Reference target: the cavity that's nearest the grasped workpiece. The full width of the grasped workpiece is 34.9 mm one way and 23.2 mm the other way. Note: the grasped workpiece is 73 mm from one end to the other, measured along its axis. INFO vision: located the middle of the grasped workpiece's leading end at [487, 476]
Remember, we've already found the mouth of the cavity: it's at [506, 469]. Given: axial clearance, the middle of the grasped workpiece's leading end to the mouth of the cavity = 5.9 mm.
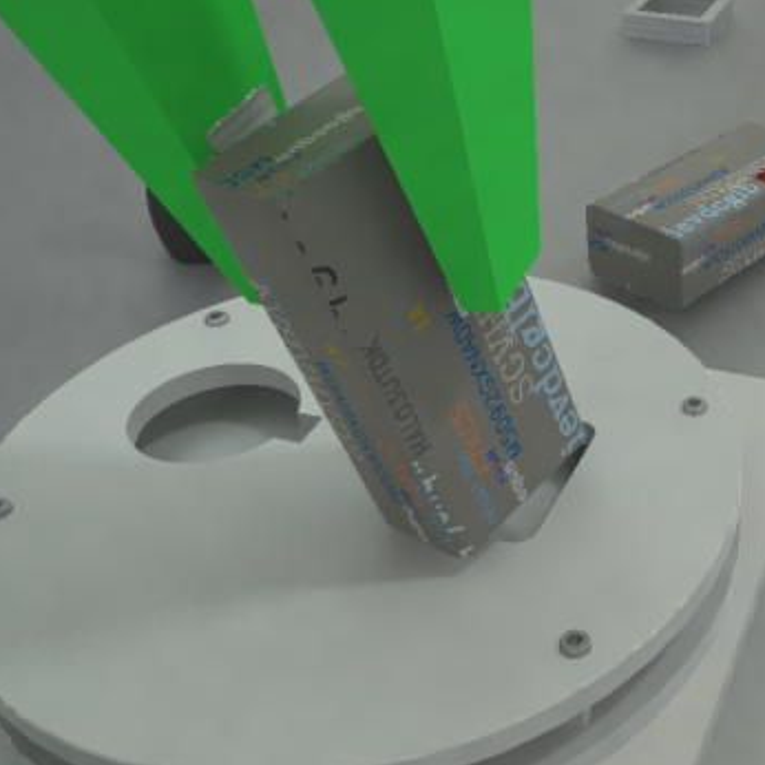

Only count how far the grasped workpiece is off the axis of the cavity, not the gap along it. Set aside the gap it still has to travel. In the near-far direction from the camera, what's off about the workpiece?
It's too near the camera.
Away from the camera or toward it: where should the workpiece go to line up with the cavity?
Away from it
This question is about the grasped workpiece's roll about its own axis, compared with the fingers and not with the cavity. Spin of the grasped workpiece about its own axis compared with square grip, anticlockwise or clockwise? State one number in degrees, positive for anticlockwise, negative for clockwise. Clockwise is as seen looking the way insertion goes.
-21
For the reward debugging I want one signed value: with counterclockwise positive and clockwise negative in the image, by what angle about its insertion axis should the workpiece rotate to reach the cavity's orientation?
20°
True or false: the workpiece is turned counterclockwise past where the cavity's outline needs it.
False
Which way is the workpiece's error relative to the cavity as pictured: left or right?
Left
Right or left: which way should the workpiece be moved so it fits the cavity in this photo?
right
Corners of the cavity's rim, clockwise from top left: [486, 403], [601, 424], [529, 546], [401, 518]
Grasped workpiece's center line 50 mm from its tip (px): [382, 254]
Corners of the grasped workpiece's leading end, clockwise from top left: [378, 521], [506, 402], [592, 433], [464, 562]
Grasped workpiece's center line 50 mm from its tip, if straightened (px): [454, 237]
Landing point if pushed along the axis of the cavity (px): [490, 500]
